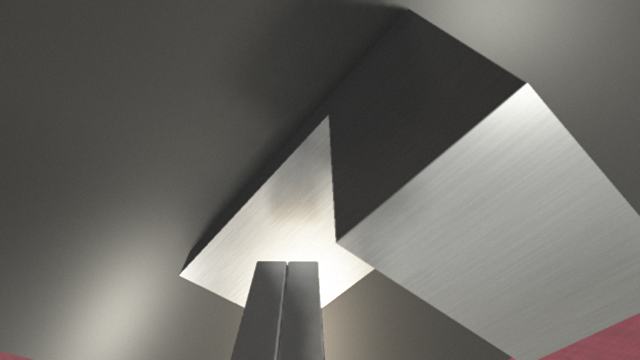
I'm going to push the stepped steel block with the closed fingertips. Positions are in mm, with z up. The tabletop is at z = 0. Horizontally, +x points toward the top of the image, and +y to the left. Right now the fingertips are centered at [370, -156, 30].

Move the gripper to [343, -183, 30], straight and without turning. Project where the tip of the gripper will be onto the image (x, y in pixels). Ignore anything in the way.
[364, 324]

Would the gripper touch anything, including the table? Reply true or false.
false

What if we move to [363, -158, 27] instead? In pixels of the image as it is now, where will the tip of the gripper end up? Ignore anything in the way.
[295, 279]

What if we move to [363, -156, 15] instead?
[292, 255]
